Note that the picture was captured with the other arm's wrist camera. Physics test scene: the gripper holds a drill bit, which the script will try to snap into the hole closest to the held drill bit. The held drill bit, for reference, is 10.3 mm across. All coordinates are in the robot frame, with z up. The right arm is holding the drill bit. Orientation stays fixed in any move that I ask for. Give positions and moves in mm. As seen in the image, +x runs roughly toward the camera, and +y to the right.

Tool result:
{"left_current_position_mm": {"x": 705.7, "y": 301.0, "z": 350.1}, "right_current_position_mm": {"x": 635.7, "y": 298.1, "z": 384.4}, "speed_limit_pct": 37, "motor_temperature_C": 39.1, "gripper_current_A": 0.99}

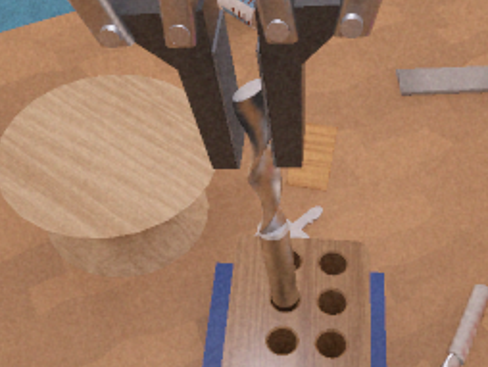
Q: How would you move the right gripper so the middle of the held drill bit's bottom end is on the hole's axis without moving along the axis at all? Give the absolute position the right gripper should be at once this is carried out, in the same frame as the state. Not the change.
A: {"x": 633.9, "y": 298.0, "z": 384.4}
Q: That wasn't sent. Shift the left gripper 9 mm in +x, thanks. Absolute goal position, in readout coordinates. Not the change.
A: {"x": 714.7, "y": 301.0, "z": 350.1}
